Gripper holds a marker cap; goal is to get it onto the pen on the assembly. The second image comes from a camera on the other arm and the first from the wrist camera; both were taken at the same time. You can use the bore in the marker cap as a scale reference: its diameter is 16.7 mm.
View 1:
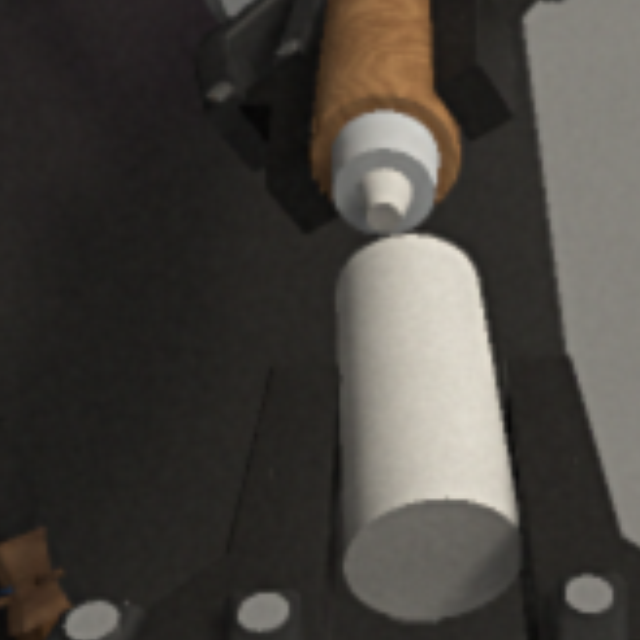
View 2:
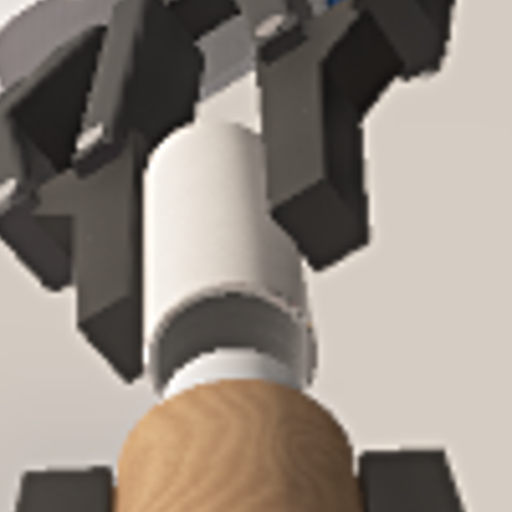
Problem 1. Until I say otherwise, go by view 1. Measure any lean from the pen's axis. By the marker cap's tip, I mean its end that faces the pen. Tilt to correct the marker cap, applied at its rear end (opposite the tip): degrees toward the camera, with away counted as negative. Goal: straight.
3°
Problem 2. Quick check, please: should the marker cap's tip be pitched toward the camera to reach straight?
No
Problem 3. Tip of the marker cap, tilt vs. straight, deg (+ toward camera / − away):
3°
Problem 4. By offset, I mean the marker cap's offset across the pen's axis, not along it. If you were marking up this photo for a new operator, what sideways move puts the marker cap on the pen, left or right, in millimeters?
Left, 3 mm
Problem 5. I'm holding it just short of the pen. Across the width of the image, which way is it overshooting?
To the right.
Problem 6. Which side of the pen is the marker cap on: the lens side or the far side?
the far side
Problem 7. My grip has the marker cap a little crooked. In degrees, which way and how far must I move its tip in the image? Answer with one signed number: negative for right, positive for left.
-3°
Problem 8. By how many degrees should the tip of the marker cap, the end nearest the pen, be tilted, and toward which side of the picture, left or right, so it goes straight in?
3° to the right
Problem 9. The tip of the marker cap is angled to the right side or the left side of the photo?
It is angled to the left side.
